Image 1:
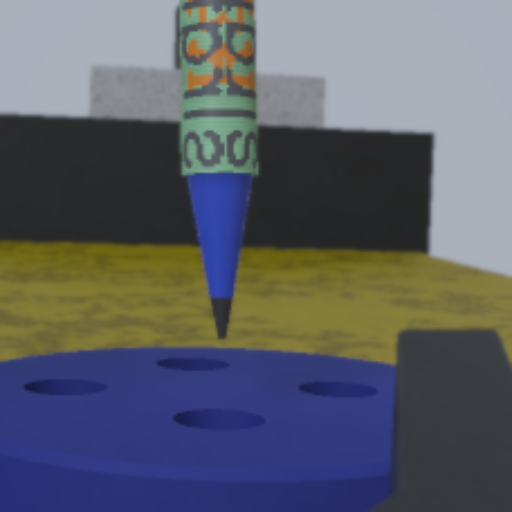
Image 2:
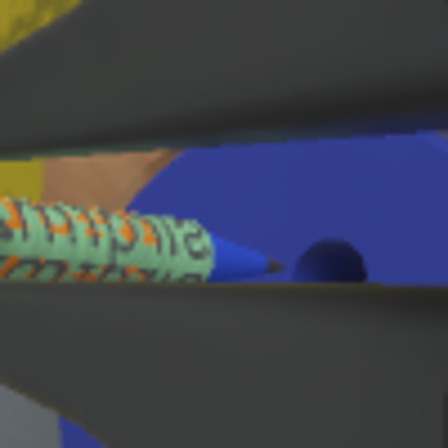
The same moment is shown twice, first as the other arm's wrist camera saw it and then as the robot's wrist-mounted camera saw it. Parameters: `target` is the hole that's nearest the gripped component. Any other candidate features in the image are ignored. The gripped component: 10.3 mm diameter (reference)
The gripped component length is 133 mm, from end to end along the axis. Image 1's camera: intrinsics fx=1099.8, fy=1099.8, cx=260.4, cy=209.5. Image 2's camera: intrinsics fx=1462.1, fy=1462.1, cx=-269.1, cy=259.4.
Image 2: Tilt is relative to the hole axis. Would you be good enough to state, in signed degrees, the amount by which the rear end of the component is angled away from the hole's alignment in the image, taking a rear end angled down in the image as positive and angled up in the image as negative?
+6°
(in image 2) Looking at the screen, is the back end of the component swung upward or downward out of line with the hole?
downward
